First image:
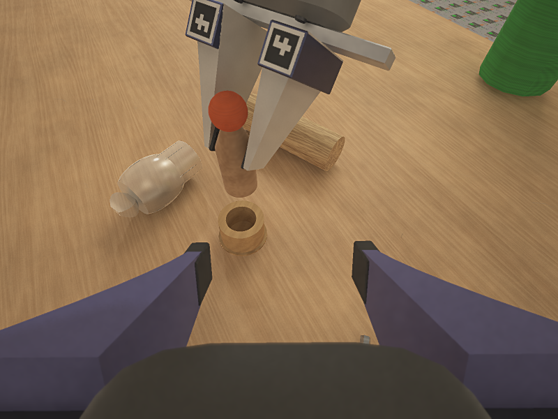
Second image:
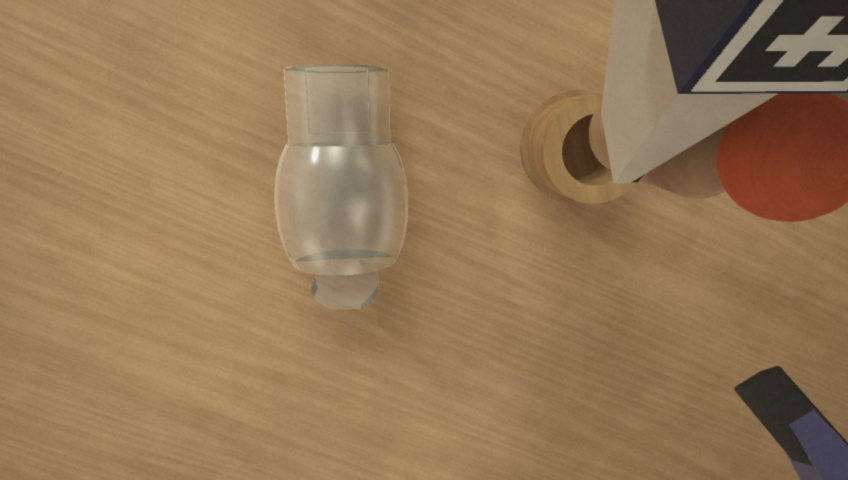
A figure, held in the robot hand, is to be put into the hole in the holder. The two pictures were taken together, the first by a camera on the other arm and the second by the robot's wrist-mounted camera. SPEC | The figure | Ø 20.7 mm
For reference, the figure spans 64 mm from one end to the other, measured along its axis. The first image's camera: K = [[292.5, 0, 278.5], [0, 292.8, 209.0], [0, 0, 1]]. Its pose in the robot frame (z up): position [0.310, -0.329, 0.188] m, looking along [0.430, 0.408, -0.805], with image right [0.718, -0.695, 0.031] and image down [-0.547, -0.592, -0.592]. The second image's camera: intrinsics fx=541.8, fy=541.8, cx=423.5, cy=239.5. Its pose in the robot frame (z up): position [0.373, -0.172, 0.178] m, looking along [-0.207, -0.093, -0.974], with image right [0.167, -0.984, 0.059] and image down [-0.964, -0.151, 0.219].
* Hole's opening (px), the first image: [241, 218]
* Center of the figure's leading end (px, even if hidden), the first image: [241, 184]
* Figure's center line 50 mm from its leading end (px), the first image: [229, 119]
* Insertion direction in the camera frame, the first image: [-0.03, 0.59, 0.81]
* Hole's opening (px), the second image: [597, 149]
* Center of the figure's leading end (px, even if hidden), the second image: [630, 130]
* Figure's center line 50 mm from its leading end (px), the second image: [769, 153]
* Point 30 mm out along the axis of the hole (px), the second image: [643, 157]
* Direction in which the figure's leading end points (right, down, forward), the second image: [-0.05, -0.26, 0.96]
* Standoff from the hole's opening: 28 mm
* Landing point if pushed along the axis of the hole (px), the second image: [589, 128]
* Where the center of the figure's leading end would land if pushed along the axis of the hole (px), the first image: [243, 210]
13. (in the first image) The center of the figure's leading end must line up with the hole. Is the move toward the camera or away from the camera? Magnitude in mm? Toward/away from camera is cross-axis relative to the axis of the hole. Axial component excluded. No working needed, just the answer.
Toward, 6 mm
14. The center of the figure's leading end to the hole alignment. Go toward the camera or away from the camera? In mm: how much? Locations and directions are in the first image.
Toward, 6 mm
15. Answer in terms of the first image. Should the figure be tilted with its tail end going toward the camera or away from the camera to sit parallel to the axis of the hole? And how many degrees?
Away, 1°
